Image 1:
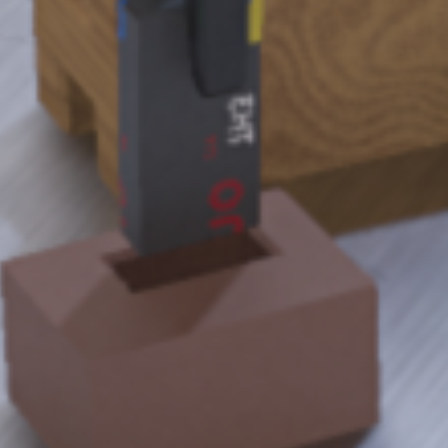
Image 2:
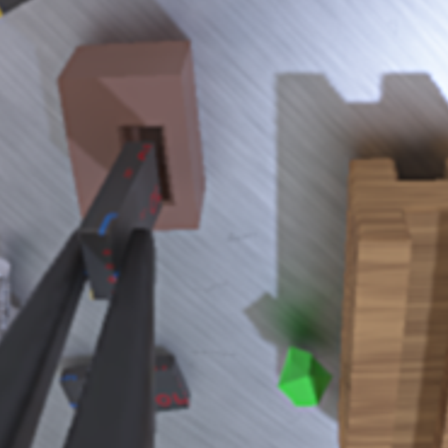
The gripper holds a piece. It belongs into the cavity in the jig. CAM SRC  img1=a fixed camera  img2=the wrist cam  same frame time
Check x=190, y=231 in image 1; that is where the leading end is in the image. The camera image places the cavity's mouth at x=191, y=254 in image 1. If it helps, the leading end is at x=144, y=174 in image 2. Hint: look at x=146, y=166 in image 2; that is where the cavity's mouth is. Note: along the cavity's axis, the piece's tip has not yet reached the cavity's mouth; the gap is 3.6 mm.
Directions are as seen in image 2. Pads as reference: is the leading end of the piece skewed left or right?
right

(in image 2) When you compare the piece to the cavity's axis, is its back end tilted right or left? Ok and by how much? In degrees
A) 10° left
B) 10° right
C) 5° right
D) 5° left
D

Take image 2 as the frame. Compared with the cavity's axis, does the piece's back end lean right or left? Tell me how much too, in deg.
5° left

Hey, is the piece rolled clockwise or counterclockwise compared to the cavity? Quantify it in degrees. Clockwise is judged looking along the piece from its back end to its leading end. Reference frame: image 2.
0°

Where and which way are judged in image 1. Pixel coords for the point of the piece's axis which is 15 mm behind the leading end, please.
x=189, y=140

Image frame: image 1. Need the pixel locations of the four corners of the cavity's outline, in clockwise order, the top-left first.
x=107, y=257, x=245, y=221, x=275, y=252, x=136, y=288

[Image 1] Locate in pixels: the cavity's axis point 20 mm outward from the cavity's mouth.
x=185, y=127

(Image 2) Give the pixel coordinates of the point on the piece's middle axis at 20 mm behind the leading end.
x=123, y=218

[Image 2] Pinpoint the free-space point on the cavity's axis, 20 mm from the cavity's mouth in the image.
x=133, y=209

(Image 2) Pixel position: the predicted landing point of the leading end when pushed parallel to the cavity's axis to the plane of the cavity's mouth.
x=146, y=166

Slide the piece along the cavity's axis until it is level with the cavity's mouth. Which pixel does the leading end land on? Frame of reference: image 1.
x=191, y=254

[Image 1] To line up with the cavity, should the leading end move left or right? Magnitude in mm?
0.0 mm
